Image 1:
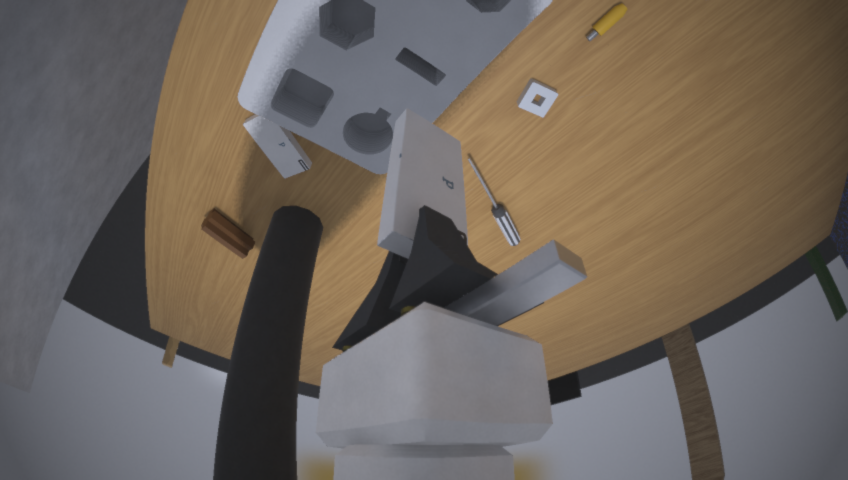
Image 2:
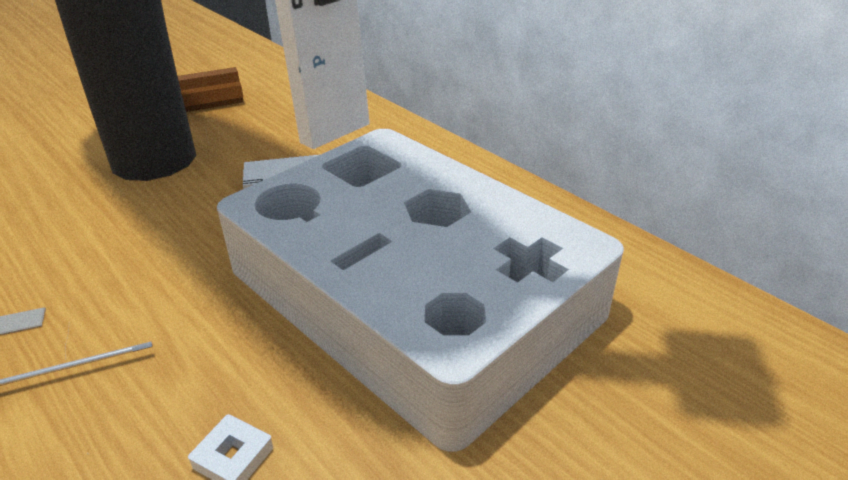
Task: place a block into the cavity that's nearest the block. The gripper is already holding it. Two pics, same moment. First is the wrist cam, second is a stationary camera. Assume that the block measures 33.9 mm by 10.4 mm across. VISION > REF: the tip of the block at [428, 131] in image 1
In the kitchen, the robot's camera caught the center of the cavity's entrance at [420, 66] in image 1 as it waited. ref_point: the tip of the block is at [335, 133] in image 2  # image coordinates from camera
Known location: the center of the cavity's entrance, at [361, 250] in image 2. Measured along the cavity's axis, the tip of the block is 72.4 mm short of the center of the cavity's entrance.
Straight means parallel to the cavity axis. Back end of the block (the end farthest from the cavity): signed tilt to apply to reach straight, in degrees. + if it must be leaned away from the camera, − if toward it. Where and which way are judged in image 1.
-2°
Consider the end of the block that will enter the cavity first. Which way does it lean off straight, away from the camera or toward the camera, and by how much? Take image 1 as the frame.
Toward the camera, 2°
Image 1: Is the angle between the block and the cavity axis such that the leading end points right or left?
right
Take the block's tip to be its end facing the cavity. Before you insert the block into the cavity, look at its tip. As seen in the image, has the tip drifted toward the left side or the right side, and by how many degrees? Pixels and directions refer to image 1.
The right side, 2 degrees
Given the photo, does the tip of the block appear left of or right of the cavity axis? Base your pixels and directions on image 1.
right
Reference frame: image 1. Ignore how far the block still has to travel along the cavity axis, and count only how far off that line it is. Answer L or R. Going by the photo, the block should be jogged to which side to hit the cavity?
L
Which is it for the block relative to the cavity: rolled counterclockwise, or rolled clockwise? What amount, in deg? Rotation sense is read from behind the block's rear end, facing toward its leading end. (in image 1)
0 degrees
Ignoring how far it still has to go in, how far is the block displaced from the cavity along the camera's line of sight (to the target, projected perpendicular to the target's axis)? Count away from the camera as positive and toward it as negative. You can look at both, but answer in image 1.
+6.4 mm
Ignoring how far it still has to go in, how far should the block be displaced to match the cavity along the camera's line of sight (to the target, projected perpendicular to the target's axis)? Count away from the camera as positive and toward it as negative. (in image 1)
-6.4 mm
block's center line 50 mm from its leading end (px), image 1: [426, 203]
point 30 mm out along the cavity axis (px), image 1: [420, 85]
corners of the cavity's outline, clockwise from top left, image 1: [404, 46], [446, 74], [436, 86], [394, 59]
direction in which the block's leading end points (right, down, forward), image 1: [0.03, -0.80, 0.60]
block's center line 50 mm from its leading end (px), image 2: [320, 24]
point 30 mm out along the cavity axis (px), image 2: [357, 204]
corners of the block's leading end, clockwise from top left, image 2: [299, 142], [356, 118], [370, 124], [313, 149]
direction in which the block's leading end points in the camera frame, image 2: [0.05, 0.81, 0.58]
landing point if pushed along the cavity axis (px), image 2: [348, 254]
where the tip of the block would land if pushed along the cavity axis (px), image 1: [427, 75]
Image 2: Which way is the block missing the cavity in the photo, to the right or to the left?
It's missing it to the left.
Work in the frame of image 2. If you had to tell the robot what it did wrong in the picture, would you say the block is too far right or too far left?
I'd say it's too far left.
